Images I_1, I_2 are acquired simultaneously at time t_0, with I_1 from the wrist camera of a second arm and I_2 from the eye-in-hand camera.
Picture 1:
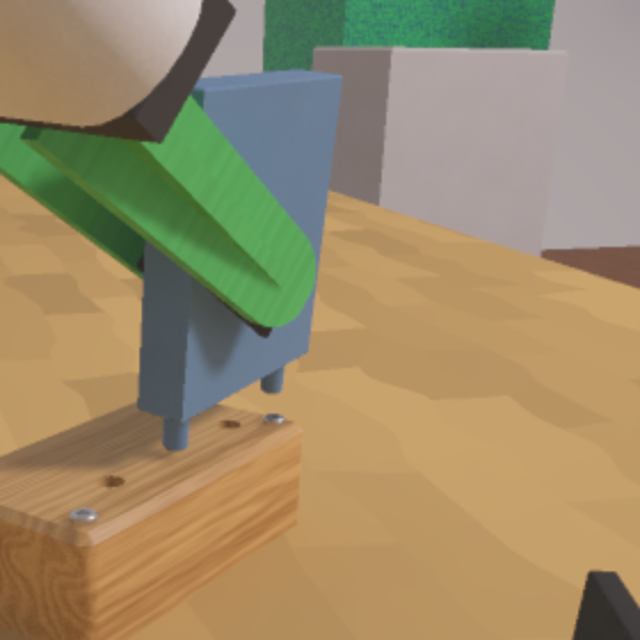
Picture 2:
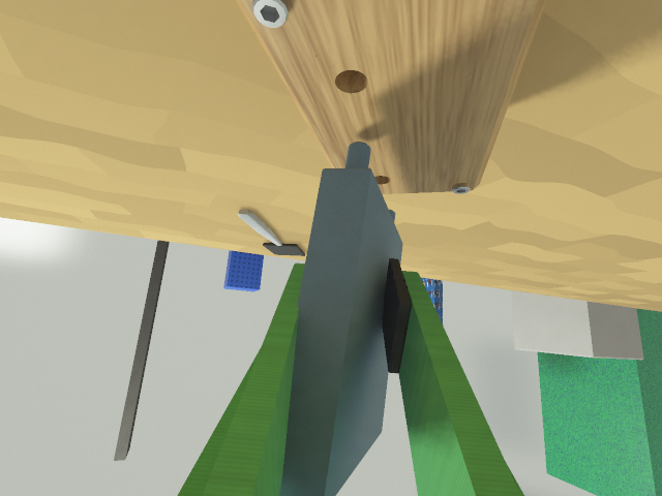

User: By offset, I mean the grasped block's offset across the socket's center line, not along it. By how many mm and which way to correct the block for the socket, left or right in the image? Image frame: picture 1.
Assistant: 11.1 mm left

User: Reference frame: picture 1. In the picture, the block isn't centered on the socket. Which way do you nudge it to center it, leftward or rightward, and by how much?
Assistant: Leftward, 11.1 mm

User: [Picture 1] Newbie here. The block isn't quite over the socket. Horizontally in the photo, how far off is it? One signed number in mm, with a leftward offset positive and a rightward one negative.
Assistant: -11.1 mm

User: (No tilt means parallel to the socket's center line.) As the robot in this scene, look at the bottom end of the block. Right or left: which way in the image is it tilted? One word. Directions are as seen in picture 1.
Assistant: left

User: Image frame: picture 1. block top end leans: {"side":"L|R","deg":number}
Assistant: {"side":"R","deg":3}

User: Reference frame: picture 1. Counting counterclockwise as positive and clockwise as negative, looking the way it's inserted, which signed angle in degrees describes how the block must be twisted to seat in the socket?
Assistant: -3°

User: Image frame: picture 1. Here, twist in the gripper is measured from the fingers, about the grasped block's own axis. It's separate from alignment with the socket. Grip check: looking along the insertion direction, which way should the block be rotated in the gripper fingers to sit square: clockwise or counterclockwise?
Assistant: Clockwise

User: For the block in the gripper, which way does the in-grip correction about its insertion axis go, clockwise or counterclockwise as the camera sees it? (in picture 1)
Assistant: clockwise

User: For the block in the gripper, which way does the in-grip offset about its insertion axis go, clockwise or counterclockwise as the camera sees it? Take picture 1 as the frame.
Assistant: counterclockwise

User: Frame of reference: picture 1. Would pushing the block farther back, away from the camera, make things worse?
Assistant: Yes

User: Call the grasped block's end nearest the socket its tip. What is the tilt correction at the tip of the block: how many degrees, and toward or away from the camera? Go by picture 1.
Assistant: 4° toward the camera
